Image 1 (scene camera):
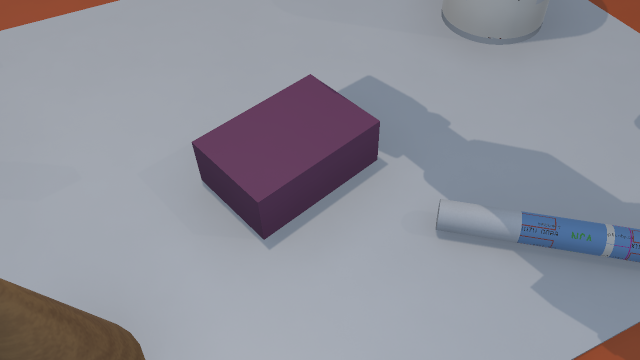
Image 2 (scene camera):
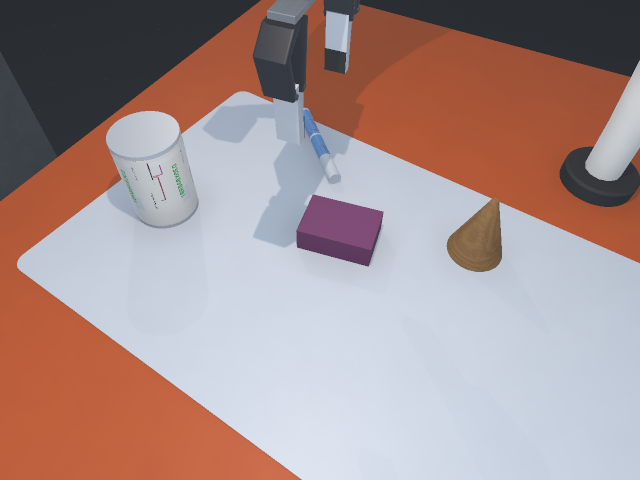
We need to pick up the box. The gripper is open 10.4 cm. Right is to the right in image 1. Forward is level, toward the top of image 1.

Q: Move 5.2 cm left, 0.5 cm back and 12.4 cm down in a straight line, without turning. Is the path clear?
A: Yes.
